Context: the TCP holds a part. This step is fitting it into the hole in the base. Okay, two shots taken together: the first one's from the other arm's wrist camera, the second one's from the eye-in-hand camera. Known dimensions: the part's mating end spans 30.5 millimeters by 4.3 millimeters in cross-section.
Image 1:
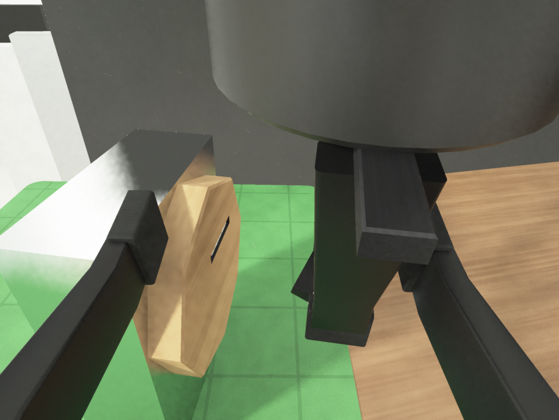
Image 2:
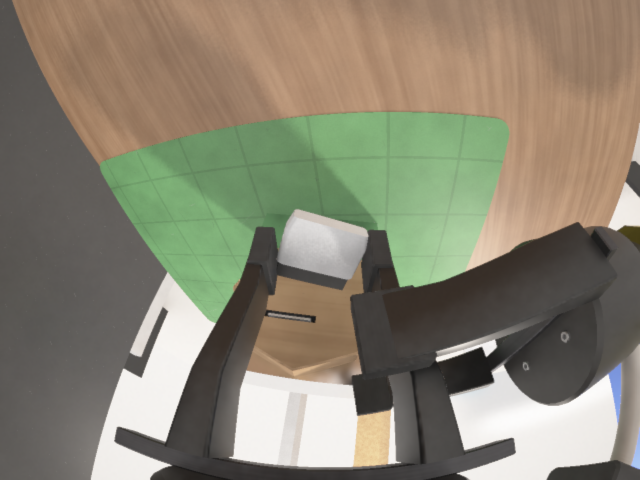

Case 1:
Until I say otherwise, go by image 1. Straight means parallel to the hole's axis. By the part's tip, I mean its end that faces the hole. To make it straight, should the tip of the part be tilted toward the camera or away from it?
The tip should be tilted 2° toward the camera.
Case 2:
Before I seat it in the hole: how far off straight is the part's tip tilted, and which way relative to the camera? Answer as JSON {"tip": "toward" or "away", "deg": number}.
{"tip": "away", "deg": 2}
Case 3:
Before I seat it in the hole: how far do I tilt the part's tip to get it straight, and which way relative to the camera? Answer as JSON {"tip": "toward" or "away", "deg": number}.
{"tip": "toward", "deg": 2}
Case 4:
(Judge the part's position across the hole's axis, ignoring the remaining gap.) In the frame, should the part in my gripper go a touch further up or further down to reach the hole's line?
up
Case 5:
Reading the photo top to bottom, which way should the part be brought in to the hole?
Toward the top
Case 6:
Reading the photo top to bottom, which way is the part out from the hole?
Toward the bottom
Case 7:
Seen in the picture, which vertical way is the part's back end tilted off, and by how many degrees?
Down, 22°
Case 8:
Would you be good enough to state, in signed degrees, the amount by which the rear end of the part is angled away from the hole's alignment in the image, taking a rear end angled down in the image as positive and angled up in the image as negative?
+22°
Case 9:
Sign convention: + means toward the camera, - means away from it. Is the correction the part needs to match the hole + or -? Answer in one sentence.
The correction is -.
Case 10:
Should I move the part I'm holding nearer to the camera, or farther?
I should move it farther.
